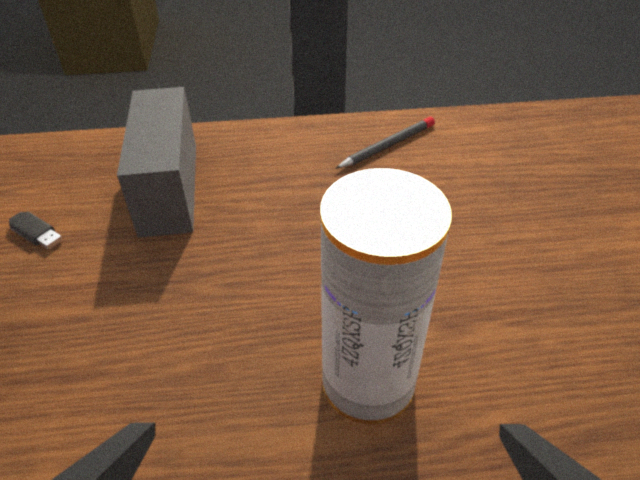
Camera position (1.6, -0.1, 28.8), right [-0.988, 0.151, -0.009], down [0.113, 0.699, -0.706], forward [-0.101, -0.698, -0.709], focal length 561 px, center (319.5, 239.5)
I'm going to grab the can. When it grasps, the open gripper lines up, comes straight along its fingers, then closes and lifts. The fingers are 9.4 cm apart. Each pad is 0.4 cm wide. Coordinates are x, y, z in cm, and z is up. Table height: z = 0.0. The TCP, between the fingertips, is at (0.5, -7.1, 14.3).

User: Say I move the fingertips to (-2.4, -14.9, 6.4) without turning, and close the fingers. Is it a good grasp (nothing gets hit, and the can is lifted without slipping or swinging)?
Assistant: No

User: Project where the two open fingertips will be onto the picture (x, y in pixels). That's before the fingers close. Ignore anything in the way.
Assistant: (262, 344) and (460, 344)

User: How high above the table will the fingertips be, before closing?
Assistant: 6.4 cm
